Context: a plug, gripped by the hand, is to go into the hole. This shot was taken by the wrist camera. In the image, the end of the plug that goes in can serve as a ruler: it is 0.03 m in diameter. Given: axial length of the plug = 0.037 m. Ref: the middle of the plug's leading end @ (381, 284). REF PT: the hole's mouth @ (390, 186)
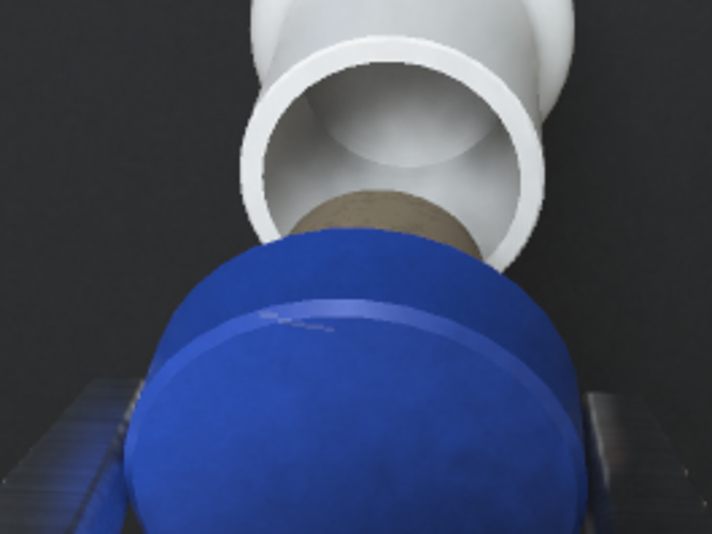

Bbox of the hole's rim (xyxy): [262, 61, 520, 295]
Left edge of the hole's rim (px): (262, 169)
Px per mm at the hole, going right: 8.4
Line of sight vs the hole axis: 28°
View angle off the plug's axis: 32°
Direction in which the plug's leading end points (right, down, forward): [0.09, -0.61, 0.79]
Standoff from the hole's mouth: 12 mm
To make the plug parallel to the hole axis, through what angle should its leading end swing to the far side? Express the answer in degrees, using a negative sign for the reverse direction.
0
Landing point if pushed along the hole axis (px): (388, 230)
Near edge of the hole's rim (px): (407, 62)
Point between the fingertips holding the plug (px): (364, 399)
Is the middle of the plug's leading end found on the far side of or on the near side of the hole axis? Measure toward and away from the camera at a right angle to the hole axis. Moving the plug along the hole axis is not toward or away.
Far side
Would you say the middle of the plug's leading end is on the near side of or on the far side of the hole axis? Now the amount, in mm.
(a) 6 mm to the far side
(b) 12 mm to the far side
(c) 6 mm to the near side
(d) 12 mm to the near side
a
